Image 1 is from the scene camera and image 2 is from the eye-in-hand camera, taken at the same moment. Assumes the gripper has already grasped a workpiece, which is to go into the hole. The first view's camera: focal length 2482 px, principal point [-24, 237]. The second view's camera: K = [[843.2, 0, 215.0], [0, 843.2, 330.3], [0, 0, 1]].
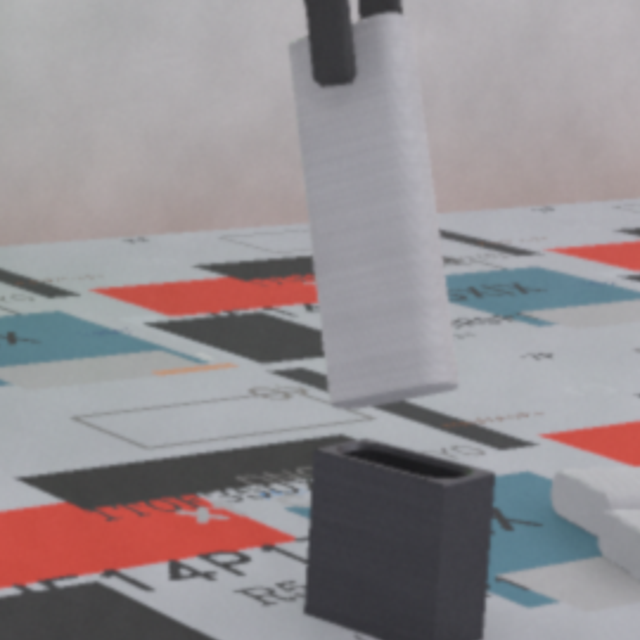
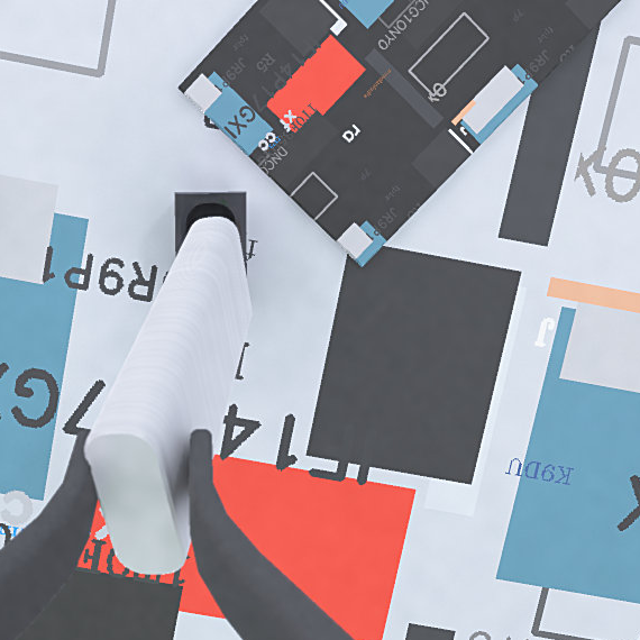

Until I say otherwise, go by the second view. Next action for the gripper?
Swing the workpiece's back end 10.0° right and 21.5° up in the image, pivoting on its tip. Twist it 7.9° clockwise, as seen from its back end. Shift the workpiece 3 mm left and 2 mm up in the image. Then slide it straight in.
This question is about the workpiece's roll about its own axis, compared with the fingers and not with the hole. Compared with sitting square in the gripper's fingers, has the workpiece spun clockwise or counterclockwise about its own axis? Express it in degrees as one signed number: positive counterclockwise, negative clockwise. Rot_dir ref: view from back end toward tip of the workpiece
10.0
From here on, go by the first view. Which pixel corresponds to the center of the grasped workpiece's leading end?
[394, 397]
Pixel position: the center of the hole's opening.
[403, 460]
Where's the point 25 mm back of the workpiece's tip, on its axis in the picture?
[381, 289]
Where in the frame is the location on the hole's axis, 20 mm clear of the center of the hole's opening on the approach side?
[409, 374]
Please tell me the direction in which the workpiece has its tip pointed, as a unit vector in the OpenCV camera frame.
[0.09, 0.97, -0.22]
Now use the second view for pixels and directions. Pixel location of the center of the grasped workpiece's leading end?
[221, 273]
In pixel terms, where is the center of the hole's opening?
[211, 262]
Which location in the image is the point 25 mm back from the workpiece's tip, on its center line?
[203, 322]
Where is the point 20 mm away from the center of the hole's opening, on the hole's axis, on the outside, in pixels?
[211, 267]
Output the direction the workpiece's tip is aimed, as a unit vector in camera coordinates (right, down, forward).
[0.17, -0.49, 0.85]
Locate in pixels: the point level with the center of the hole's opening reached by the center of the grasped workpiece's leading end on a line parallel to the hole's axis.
[220, 269]
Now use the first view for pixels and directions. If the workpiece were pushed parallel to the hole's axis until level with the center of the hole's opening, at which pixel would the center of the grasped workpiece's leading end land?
[390, 460]
